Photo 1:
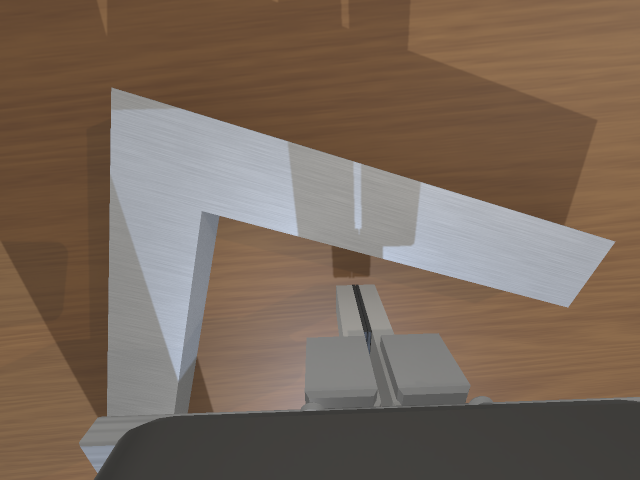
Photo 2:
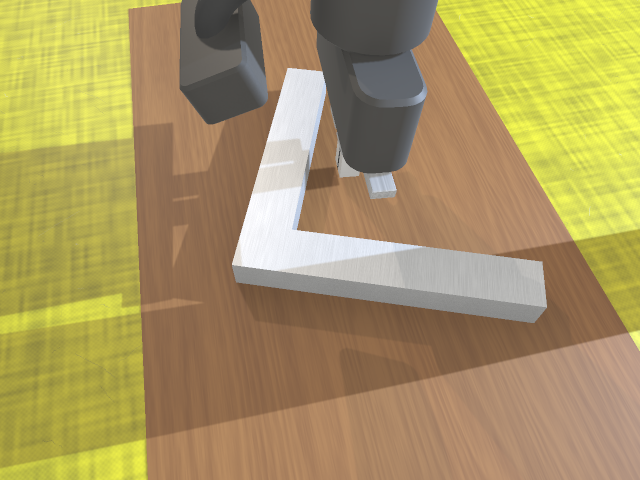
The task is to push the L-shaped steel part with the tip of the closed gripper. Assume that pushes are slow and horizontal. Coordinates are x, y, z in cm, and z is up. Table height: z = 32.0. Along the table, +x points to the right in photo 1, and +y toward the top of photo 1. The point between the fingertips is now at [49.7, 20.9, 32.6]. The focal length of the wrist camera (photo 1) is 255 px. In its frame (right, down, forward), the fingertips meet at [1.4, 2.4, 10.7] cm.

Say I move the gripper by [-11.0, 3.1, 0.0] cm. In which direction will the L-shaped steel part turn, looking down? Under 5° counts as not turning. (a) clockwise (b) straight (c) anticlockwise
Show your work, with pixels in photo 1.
The push goes from [354, 296] to [61, 227].
In photo 1, it goes mostly left.
The center of mass is at [264, 278]. Projected to the push's height, it's at [266, 273].
The push's line passes through the center of mass.
Pushing left, through the center of mass, slides it with almost no turn.
Answer: b
